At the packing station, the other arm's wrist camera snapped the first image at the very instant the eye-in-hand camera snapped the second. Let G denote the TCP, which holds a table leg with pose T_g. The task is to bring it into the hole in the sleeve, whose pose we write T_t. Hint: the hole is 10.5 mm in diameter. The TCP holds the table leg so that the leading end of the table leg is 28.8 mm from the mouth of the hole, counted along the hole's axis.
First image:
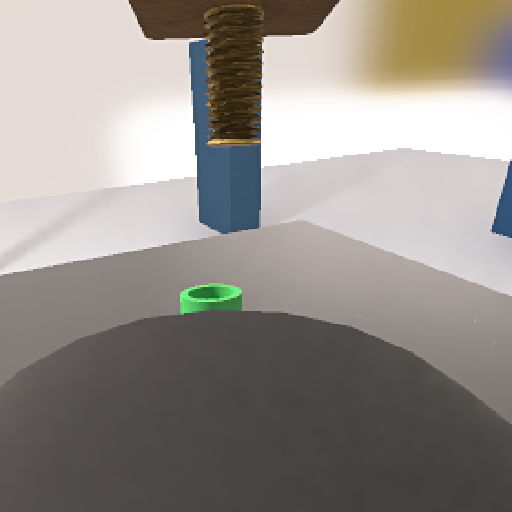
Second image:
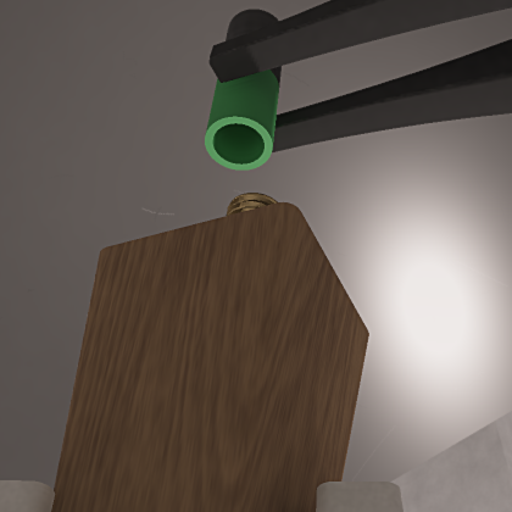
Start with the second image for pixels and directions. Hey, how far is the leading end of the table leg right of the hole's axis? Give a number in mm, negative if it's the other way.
5.0
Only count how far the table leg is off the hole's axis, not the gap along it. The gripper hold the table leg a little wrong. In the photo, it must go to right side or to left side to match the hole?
Left side
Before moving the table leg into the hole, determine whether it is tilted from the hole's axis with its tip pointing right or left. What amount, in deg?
3° right
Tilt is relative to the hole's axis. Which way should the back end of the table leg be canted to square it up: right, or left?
It should be canted right.
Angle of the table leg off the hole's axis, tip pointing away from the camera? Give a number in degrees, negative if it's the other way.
0
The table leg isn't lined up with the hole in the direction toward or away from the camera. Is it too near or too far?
Too near
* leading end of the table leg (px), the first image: (233, 145)
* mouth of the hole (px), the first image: (211, 292)
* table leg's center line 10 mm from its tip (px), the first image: (234, 78)
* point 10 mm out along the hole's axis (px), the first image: (209, 246)
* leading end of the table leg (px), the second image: (256, 212)
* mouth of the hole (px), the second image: (238, 144)
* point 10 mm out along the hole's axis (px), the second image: (233, 176)
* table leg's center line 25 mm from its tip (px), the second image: (234, 327)
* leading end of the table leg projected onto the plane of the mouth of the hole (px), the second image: (268, 111)
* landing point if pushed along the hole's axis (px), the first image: (236, 303)
